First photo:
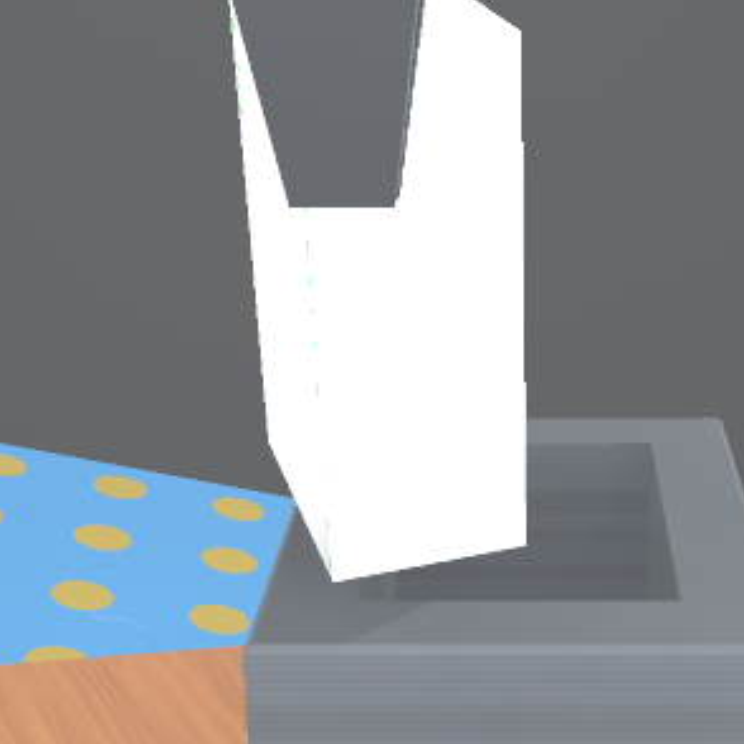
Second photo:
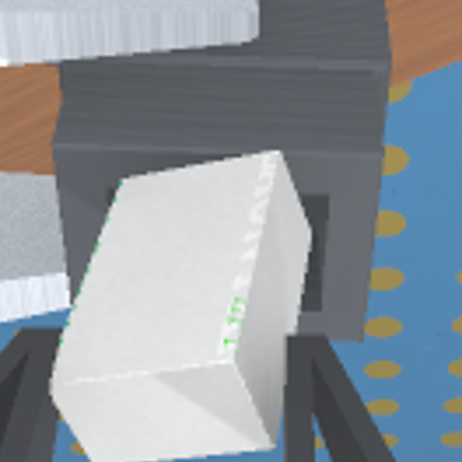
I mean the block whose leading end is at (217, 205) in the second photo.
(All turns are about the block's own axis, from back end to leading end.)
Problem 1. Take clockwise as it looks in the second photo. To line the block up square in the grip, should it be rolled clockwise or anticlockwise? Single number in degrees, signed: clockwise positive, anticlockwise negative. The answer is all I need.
20
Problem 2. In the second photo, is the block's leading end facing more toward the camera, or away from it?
away
